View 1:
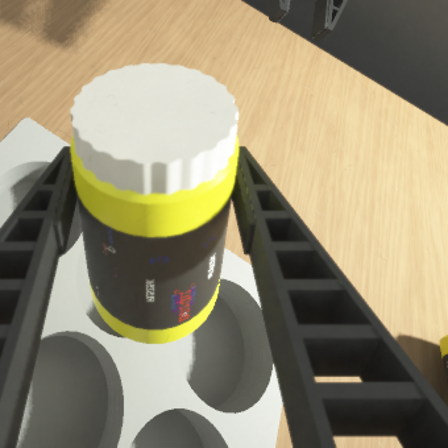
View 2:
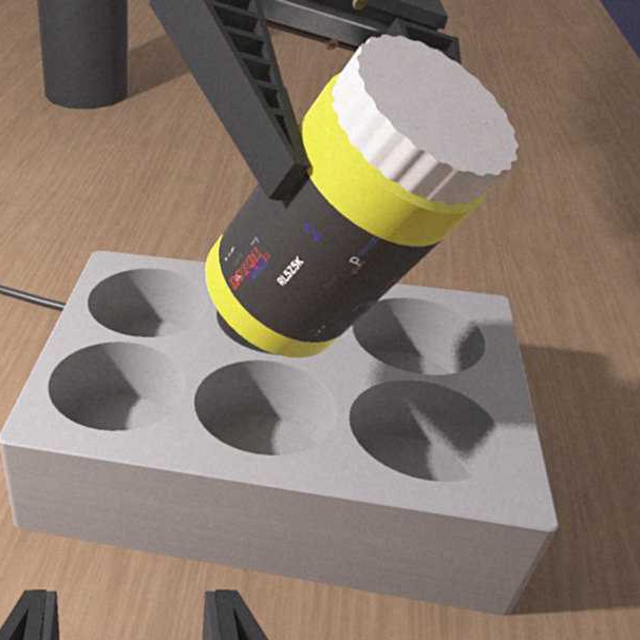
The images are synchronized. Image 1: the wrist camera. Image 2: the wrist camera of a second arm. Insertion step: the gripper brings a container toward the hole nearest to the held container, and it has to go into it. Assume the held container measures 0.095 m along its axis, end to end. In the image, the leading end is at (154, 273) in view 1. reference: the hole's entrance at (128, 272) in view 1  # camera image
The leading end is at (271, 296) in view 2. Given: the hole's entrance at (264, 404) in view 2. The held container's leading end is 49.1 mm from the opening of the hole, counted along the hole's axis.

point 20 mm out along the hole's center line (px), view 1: (138, 265)
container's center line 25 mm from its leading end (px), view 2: (306, 255)
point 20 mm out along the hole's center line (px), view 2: (270, 367)
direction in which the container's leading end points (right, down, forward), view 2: [-0.36, 0.47, 0.80]
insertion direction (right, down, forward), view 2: [0.01, 0.74, 0.67]
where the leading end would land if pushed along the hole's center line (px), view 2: (259, 391)
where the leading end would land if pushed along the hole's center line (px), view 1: (126, 290)

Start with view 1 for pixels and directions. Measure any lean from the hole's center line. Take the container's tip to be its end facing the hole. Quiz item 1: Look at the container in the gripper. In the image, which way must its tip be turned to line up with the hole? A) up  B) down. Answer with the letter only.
A

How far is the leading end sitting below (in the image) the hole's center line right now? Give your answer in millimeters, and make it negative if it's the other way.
8.4

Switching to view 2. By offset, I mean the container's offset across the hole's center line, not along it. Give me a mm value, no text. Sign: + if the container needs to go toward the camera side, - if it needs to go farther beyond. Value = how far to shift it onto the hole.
7.9
